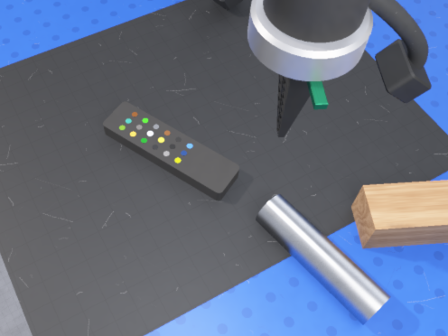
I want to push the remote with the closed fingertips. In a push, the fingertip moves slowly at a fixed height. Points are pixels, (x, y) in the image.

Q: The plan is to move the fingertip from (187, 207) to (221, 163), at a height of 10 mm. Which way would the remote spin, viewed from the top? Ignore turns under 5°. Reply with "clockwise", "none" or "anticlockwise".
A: anticlockwise
